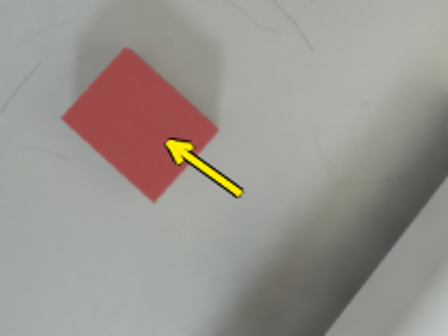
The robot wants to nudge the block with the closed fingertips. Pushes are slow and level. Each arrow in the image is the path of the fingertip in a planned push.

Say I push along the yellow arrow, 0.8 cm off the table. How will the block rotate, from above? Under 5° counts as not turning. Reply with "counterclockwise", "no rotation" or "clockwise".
no rotation
